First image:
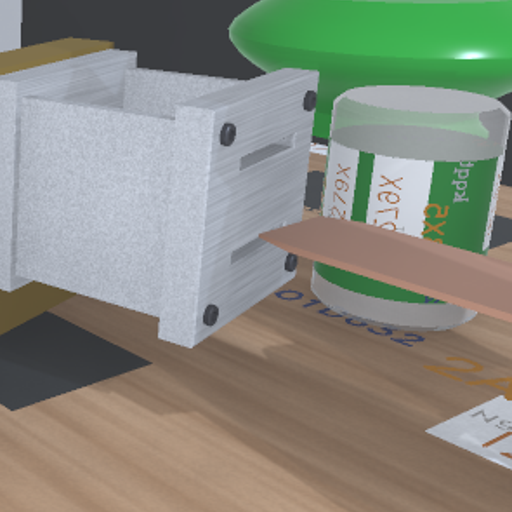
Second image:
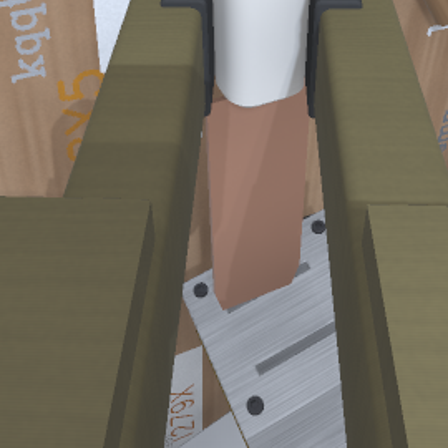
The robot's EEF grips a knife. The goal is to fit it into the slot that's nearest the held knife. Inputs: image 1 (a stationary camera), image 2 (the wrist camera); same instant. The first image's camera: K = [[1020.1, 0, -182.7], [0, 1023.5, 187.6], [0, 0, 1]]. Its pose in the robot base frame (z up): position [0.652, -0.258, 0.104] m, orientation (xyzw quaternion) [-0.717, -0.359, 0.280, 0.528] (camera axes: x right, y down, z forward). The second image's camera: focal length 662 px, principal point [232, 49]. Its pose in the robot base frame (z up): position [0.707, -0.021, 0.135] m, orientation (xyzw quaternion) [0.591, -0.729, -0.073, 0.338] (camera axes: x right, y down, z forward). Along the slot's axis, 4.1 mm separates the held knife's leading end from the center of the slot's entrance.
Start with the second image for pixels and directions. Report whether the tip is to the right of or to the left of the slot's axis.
left
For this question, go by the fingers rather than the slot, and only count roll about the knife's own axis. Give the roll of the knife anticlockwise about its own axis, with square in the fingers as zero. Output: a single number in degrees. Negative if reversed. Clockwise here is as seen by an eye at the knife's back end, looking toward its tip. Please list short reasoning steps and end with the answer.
Across its tip, its midline runs from [223, 309] to [289, 283]
Square in the fingers, that would run from [220, 295] to [294, 297]
So it's rolled about 26° anticlockwise
So: 26
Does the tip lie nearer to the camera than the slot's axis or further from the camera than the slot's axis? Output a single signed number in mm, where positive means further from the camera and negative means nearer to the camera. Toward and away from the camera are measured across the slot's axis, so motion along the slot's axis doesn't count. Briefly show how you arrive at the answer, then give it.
The second image: tip at [257, 296], slot at [267, 285]
The first image: tip at [290, 226], slot at [259, 243]
Let g be the gap along the axis, d the offset away from the second image's camera, and s the offset to the right in the second image
s ≈ -3.8 mm
In the second image it looks -1.5 mm out along the axis: 0.53 g + 0.85 d + 0.01 s = -1.5
In the first image it looks 4.9 mm out along the axis: 0.94 g + 0.06 d - 0.34 s = 4.9
Solving: g = 4.1 mm, d = -4.3 mm
So: -4.3
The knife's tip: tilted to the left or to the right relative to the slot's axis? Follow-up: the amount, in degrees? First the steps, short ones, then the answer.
Tip at [257, 296]
50 mm back along its center line: [258, 162]
If it were straight, that would be at [216, 180]
The difference has a component of 46.2 px to the right
At about 4.33 px/mm, that's 46.2 / 4.33 = 10.7 mm
Its back end leans asin(10.7 / 50) = 12° that way, so its tip points to the left
So: left, 12 deg
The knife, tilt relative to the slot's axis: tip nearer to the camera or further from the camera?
nearer
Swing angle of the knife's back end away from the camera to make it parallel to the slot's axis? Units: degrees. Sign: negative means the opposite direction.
-2
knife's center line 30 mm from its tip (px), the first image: [437, 269]
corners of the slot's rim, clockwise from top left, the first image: [232, 253], [285, 222], [284, 234], [231, 266]
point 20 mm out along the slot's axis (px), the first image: [361, 266]
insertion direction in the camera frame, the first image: [-0.70, -0.19, 0.69]
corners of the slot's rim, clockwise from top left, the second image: [224, 304], [305, 260], [310, 267], [228, 312]
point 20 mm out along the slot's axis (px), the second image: [254, 245]
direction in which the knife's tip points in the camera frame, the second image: [0.01, 0.83, 0.56]
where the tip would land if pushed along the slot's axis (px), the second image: [259, 303]
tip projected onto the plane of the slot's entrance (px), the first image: [270, 221]
